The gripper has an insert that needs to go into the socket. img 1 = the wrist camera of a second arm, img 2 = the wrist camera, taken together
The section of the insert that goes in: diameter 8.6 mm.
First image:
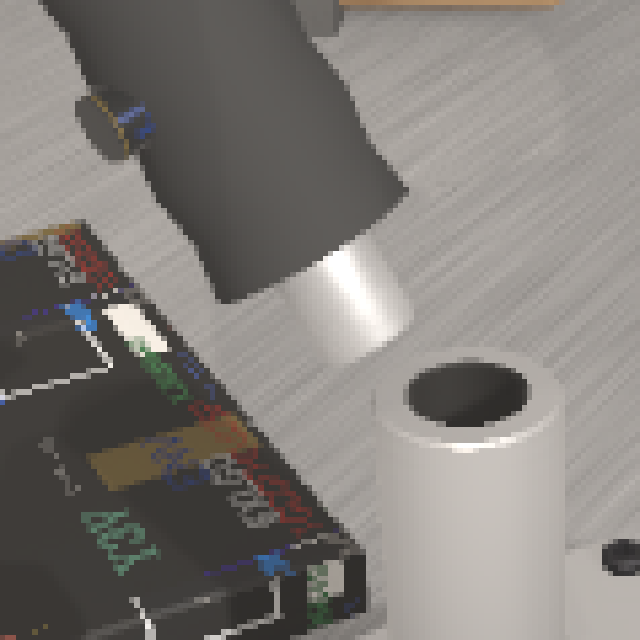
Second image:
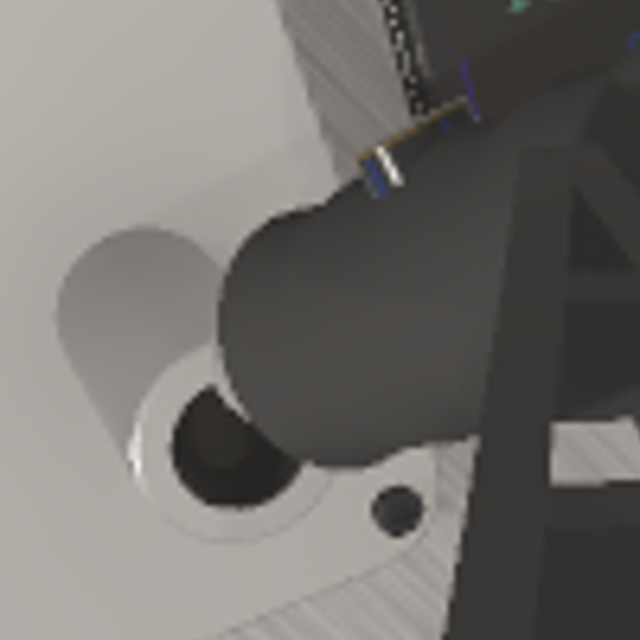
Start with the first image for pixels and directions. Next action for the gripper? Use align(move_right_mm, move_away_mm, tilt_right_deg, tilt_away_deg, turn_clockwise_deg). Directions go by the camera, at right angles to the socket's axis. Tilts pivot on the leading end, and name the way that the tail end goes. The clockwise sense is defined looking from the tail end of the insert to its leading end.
align(7.6, 1.4, 27, -16, 0)

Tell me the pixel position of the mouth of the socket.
[467, 392]

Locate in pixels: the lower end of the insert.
[371, 340]

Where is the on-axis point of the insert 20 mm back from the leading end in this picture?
[243, 129]

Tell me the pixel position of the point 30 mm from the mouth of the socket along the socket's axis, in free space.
[455, 60]

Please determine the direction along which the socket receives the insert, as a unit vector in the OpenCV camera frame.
[0.02, 0.89, 0.46]

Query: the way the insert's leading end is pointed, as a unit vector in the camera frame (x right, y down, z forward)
[0.49, 0.85, 0.19]

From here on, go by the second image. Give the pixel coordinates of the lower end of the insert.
[261, 364]

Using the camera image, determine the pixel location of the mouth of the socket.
[240, 443]

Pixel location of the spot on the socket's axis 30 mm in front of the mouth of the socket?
[353, 592]

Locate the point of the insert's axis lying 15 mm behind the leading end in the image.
[384, 318]

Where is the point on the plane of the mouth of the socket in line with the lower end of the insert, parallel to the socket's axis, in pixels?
[240, 341]

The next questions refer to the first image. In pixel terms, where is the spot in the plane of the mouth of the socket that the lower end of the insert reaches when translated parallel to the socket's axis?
[375, 406]

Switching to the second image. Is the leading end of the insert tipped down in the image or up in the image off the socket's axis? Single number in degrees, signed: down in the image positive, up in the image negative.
+25

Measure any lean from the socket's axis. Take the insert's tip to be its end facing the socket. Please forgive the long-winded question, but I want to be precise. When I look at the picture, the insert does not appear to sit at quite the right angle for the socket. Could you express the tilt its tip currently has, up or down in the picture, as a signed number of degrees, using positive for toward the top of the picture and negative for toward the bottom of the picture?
-25°
